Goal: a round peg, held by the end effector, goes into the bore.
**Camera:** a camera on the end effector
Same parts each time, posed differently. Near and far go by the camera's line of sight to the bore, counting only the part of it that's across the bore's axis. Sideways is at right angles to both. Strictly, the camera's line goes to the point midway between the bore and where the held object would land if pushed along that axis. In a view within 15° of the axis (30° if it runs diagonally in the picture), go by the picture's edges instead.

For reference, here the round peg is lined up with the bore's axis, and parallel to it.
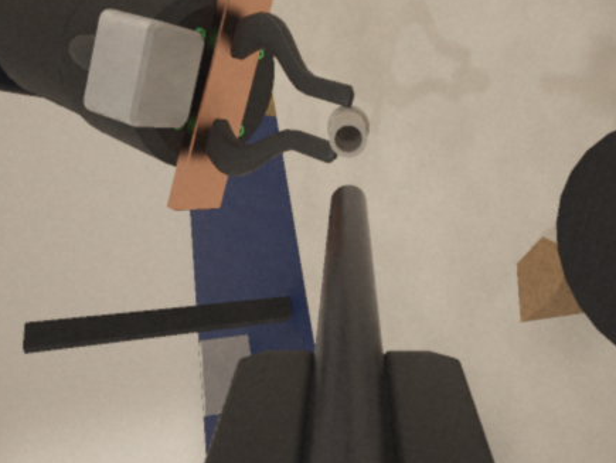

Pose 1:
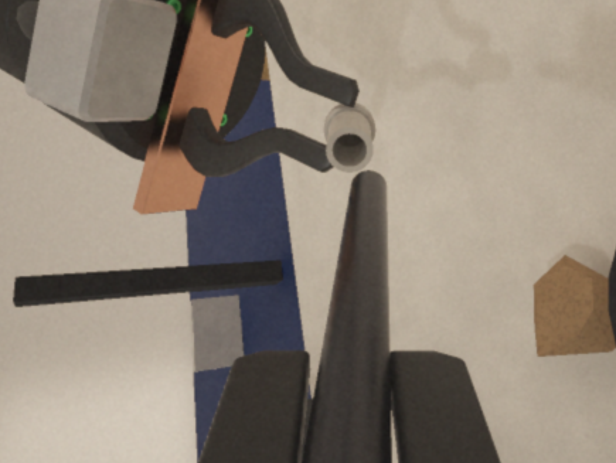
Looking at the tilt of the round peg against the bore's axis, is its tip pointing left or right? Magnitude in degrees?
right, 4°
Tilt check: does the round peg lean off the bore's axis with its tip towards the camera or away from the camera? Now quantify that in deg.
away, 1°
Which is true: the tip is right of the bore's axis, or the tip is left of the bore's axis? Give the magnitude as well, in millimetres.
right, 4 mm
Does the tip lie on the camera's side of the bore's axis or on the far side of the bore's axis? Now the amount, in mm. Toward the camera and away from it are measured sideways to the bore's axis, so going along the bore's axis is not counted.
camera's side, 1 mm
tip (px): (368, 187)
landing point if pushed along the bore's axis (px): (364, 143)

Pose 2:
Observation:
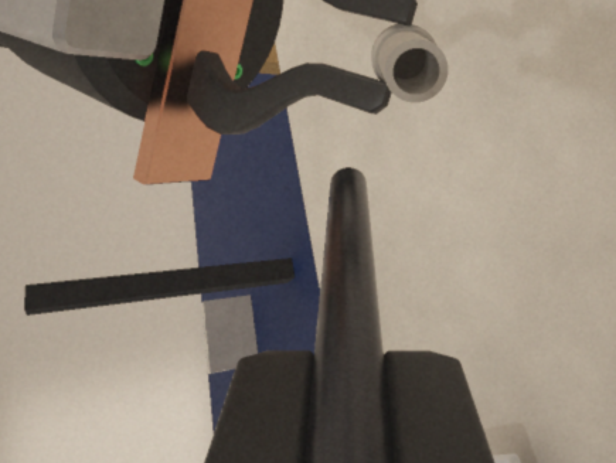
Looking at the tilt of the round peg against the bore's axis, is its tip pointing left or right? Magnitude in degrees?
0°
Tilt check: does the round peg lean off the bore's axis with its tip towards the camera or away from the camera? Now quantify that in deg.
0°
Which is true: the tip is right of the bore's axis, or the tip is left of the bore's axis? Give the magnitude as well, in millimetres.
left, 17 mm
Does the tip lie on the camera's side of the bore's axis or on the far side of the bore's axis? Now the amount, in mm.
far side, 17 mm
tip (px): (348, 184)
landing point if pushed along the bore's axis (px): (348, 178)

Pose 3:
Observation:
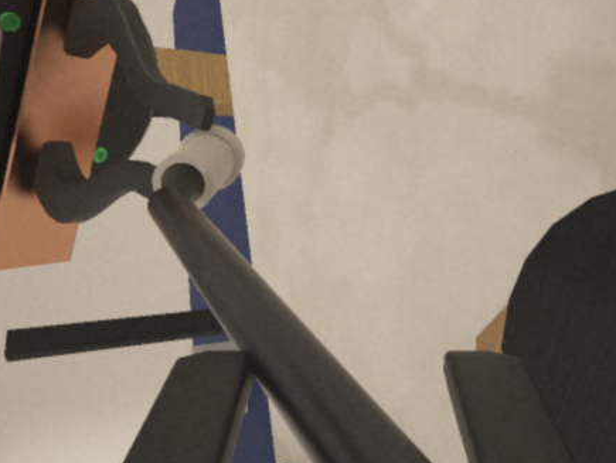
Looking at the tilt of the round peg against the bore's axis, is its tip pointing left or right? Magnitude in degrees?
left, 32°
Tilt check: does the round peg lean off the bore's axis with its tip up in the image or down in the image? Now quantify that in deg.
up, 2°
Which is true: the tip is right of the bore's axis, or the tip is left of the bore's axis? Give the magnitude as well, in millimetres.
0 mm
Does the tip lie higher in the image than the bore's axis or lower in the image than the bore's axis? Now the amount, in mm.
lower, 1 mm
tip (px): (167, 204)
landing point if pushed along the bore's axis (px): (182, 190)

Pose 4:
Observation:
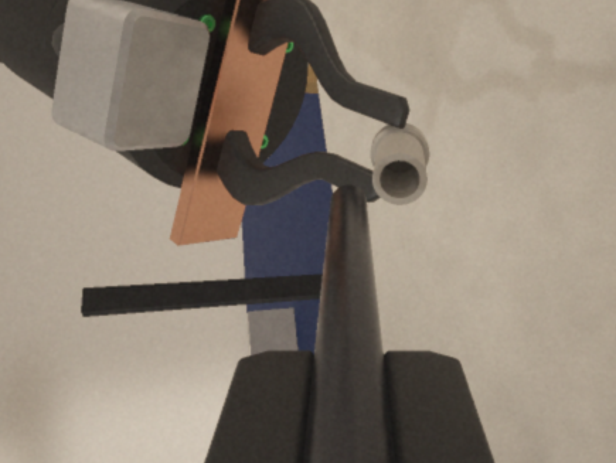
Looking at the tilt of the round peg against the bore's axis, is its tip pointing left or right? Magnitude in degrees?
left, 5°
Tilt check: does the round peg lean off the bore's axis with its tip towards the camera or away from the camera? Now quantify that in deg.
away, 3°
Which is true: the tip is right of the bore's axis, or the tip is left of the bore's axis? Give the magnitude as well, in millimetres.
left, 10 mm
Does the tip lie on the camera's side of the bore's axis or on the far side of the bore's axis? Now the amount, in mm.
far side, 2 mm
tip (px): (348, 202)
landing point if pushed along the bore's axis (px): (354, 180)

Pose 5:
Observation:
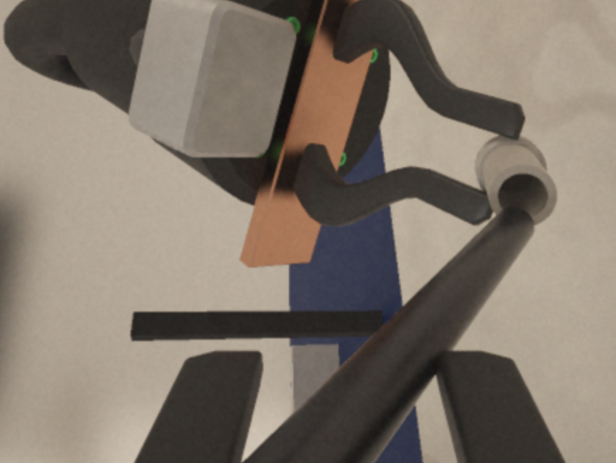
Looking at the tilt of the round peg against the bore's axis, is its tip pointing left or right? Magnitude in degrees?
right, 17°
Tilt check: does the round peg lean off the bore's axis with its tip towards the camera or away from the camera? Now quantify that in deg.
away, 10°
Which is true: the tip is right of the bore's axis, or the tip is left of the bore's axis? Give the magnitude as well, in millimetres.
left, 3 mm
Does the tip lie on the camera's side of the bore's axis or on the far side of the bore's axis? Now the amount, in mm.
far side, 4 mm
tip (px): (514, 225)
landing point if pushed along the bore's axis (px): (513, 223)

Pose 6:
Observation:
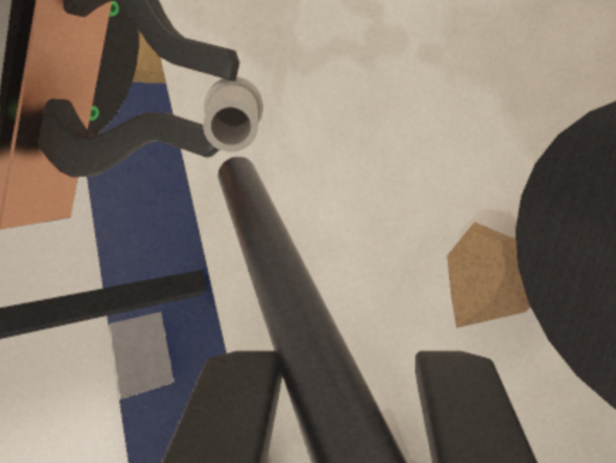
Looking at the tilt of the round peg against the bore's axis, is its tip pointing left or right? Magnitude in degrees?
left, 11°
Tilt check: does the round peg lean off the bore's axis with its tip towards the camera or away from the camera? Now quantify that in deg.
towards, 2°
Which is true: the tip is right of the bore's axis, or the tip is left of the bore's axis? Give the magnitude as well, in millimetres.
right, 2 mm
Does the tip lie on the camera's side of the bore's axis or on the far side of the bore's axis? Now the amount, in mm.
far side, 4 mm
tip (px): (237, 174)
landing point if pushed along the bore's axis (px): (239, 143)

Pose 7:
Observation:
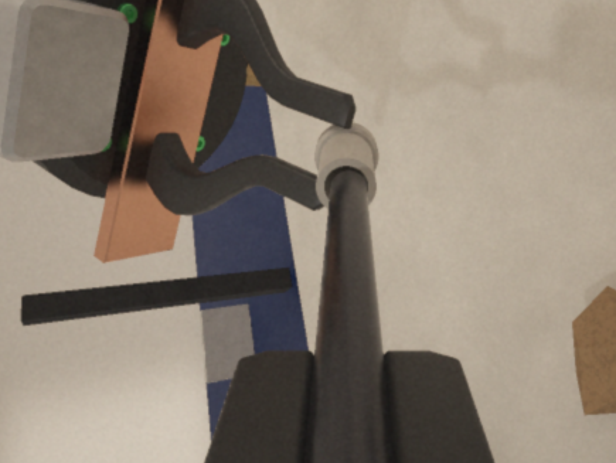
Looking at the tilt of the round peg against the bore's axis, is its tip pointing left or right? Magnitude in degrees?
0°
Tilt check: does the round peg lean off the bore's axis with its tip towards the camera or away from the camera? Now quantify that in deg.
0°
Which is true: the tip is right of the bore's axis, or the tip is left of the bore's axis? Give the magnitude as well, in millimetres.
0 mm
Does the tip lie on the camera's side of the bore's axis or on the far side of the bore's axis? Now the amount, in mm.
0 mm
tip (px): (348, 187)
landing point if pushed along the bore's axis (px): (348, 186)
